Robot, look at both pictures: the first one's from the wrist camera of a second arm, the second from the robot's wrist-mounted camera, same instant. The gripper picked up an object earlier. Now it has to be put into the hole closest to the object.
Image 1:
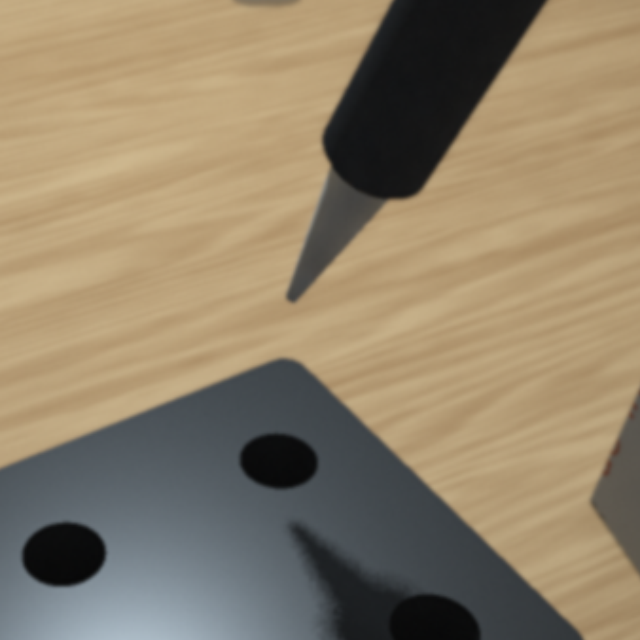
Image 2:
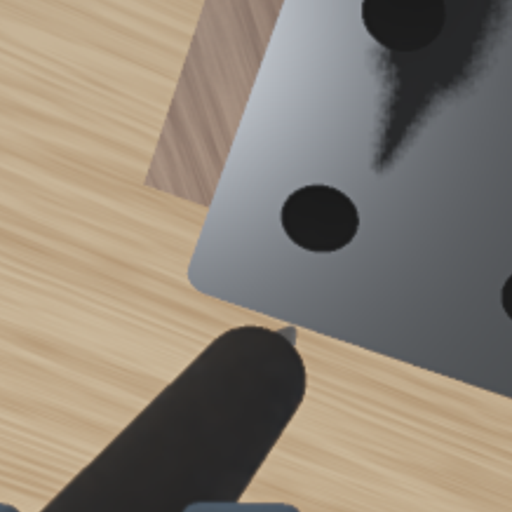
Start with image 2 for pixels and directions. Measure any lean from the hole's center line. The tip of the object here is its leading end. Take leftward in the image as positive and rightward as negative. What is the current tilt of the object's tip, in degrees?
-7.3°
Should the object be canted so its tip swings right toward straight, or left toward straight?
Left
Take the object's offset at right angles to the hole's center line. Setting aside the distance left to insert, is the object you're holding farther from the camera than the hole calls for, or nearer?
Farther
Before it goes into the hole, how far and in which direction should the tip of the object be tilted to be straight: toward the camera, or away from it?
18.8° toward the camera
